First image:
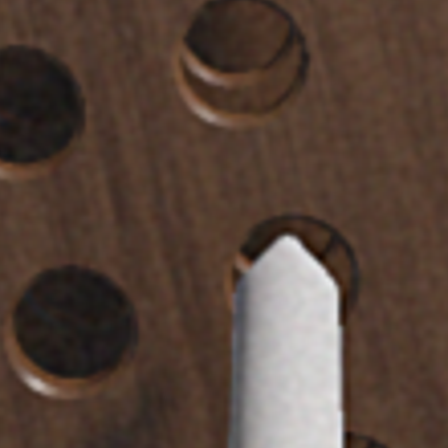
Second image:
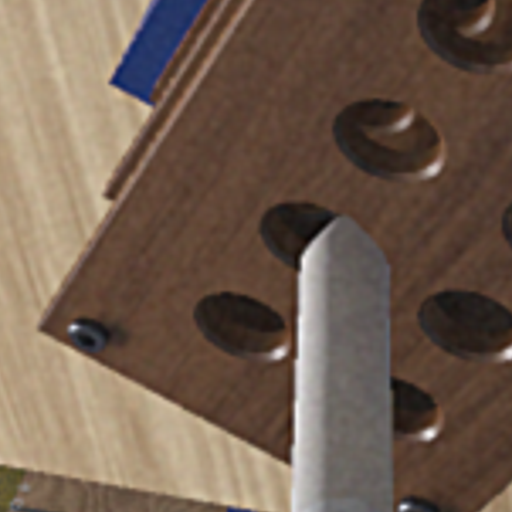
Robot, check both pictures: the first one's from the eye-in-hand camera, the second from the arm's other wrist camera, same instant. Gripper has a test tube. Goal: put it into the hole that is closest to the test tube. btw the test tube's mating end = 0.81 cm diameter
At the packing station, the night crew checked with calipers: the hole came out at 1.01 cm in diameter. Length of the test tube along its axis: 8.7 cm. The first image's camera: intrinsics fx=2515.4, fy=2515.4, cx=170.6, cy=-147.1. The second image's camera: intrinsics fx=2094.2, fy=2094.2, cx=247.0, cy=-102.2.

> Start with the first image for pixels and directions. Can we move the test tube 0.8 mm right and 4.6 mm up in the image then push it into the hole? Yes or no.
No. That move goes the wrong way. Swing the test tube's back end 2° right and 21° up in the image, pivoting on its tip. Move the test tube 0.8 mm right and 4.6 mm down in the image. Then push it straight in.
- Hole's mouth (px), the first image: (292, 281)
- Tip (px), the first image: (286, 247)
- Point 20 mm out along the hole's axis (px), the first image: (304, 344)
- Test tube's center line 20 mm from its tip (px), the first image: (285, 402)
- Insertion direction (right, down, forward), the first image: [0.00, -0.07, 1.00]
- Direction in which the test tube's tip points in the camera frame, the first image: [0.05, -0.43, 0.90]
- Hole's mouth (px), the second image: (389, 141)
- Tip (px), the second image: (344, 224)
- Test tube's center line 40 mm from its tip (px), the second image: (342, 510)
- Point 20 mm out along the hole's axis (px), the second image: (332, 296)
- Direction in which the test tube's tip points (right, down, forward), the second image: [0.05, -0.43, 0.90]
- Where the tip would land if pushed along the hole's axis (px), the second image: (366, 165)
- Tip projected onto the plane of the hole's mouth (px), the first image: (282, 226)
